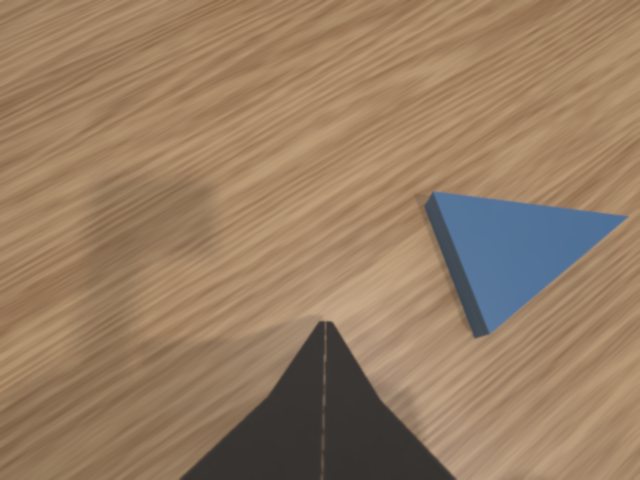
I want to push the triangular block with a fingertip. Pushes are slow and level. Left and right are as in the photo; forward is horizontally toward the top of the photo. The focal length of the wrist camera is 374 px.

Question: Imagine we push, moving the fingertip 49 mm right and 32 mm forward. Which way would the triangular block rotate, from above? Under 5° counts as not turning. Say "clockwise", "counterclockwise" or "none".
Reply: clockwise

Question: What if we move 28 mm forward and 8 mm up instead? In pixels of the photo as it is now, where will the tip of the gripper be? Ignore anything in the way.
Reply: (325, 238)
